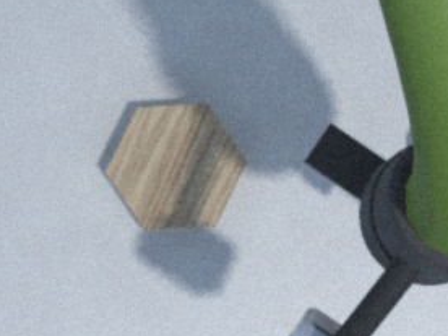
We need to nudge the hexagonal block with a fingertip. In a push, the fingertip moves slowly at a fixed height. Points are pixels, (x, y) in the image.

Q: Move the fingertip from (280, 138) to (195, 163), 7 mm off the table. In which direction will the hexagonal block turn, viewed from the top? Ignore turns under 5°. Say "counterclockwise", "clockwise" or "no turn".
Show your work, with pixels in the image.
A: In the image, it goes mostly left.
The center of mass is at (176, 167).
The push's line passes through the center of mass.
Pushing left, through the center of mass, slides it with almost no turn.
Answer: no turn
